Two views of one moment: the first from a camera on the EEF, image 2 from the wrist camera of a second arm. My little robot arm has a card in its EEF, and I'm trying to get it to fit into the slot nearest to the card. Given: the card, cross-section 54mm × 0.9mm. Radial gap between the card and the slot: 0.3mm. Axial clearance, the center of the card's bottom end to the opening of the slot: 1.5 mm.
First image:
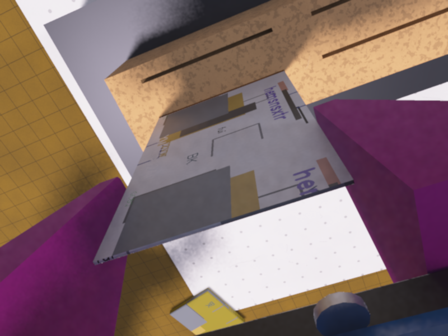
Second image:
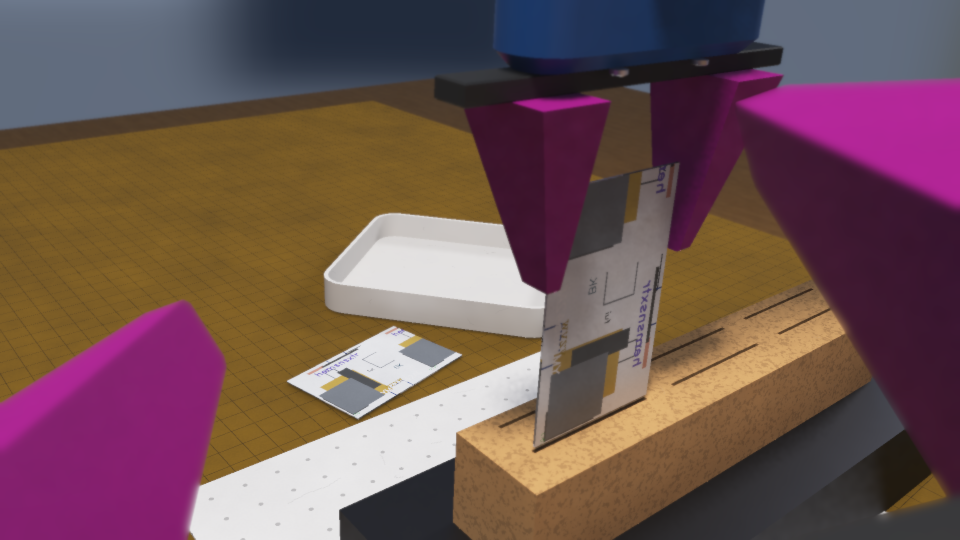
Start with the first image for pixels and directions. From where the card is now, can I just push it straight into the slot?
Yes. It's lined up and straight, so push it straight in.
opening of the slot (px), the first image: (220, 95)
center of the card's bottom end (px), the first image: (220, 96)
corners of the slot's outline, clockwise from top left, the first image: (160, 116), (282, 70), (283, 73), (162, 119)
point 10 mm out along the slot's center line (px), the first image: (220, 103)
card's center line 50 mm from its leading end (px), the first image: (218, 148)
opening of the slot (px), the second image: (592, 423)
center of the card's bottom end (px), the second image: (592, 419)
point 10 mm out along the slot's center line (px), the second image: (595, 398)
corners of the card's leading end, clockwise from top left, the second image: (535, 445), (641, 394), (643, 396), (537, 446)
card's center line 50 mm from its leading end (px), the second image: (608, 285)
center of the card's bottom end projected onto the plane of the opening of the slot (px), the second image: (592, 423)
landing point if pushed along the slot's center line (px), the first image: (220, 95)
